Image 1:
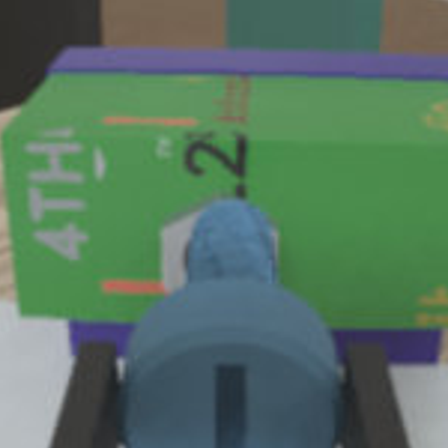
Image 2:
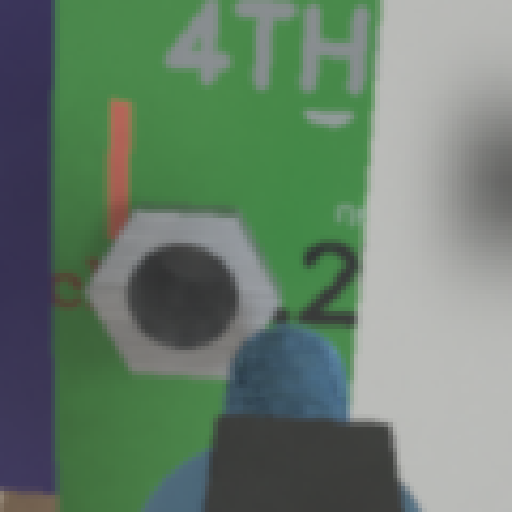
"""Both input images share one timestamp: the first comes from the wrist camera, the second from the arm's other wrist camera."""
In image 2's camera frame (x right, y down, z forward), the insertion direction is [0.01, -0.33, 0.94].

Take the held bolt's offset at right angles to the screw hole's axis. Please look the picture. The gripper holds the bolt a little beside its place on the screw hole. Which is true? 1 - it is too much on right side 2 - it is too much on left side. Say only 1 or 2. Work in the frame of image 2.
1
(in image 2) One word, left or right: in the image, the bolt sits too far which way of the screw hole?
right
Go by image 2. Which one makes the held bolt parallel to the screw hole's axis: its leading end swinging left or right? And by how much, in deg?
1.0° right
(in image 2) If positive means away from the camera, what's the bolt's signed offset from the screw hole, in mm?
+1.3 mm
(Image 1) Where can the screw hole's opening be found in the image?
(219, 261)
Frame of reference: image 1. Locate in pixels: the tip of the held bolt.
(232, 235)
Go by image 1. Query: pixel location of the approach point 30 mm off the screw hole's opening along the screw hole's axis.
(211, 334)
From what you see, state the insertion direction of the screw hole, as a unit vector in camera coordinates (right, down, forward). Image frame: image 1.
[0.03, -0.37, 0.93]
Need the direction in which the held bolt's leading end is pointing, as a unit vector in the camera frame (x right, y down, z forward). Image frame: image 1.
[0.00, -0.36, 0.93]
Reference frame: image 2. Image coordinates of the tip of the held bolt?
(286, 377)
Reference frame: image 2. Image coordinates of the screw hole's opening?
(182, 297)
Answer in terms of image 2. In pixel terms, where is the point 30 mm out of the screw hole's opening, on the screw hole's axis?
(158, 376)
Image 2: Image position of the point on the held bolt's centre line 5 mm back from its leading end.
(286, 393)
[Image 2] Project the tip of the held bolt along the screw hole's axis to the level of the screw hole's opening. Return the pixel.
(289, 324)
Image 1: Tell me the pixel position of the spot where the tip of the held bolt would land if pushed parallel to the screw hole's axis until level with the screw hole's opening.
(235, 194)
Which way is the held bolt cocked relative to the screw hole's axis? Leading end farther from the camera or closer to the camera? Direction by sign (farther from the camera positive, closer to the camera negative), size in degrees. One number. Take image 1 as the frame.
0.9
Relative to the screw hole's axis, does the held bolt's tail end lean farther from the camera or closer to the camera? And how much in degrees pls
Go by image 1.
0.9° closer
